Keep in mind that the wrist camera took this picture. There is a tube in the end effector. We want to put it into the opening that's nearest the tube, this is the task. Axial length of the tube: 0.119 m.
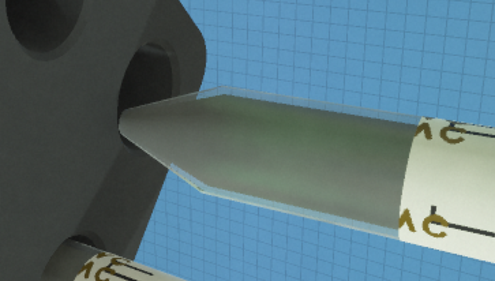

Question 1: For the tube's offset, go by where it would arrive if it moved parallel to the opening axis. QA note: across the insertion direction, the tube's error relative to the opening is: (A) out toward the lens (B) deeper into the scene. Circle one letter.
A

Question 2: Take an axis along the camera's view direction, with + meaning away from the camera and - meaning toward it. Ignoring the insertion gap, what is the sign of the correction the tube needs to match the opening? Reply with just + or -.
+

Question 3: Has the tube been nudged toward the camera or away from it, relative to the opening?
Toward it

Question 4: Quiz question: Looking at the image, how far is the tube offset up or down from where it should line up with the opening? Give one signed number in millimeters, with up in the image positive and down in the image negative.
-7 mm

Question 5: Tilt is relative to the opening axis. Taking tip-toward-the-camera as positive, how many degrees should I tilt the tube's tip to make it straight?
-5 degrees

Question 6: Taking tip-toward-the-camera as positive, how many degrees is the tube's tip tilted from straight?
5 degrees
